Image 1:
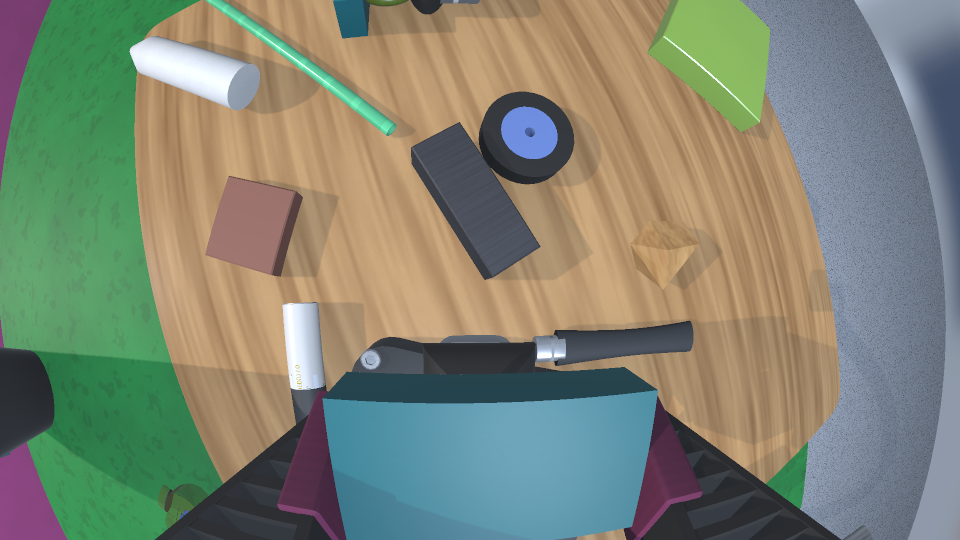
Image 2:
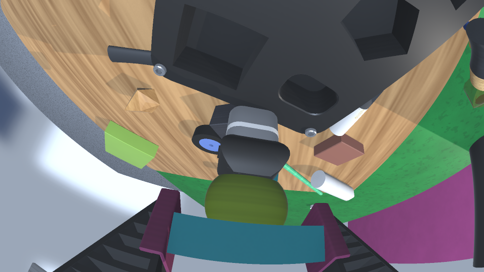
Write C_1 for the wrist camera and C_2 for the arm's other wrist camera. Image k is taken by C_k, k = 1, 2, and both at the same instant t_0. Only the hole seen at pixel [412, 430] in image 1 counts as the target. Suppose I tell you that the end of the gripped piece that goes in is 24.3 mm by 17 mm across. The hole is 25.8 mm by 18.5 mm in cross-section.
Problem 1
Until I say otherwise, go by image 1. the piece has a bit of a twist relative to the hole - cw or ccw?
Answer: ccw
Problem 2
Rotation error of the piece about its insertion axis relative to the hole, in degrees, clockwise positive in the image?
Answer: -14
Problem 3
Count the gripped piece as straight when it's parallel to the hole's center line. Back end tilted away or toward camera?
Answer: away
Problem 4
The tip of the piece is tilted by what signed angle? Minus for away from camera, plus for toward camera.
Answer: +6°
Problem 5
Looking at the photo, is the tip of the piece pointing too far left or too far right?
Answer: It's pointing too far right.
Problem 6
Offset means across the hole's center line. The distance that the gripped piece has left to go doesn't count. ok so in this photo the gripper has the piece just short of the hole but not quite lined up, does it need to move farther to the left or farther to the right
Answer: farther to the left
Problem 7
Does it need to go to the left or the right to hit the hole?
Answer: left
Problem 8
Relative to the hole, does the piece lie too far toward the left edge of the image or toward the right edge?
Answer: It lies too far toward the right edge.
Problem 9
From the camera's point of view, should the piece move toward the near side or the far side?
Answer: Toward the far side.
